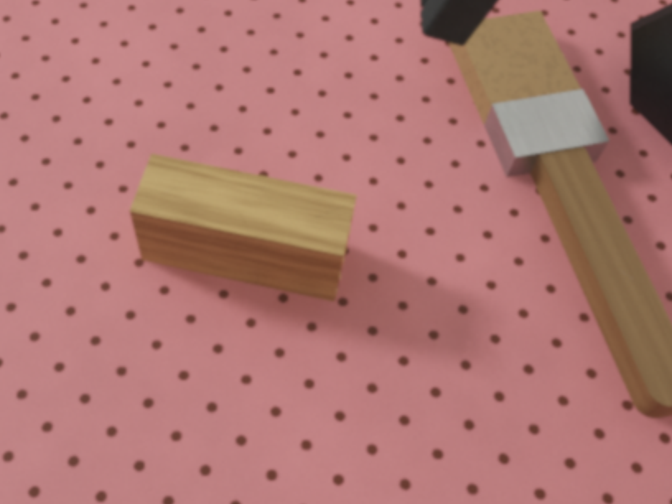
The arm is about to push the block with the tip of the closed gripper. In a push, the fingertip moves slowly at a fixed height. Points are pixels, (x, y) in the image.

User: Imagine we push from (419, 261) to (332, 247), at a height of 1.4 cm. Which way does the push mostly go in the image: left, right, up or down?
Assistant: left

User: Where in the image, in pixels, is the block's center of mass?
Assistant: (244, 228)

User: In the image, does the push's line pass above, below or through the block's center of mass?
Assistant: Through it

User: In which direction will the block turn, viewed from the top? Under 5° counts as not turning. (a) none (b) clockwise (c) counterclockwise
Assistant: a
